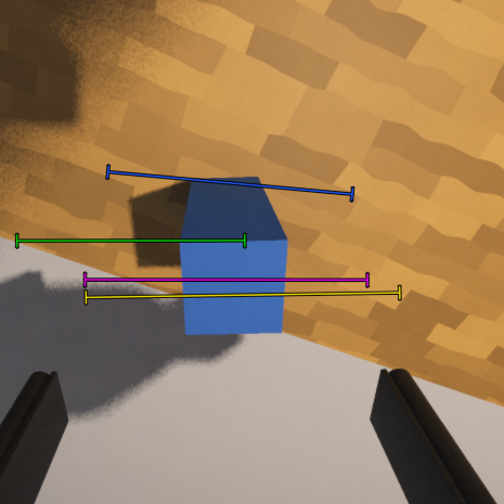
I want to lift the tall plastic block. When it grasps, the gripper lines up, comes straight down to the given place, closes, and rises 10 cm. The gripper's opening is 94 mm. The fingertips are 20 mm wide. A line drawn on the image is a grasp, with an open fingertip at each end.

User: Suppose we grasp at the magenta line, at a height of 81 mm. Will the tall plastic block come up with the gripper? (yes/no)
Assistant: yes
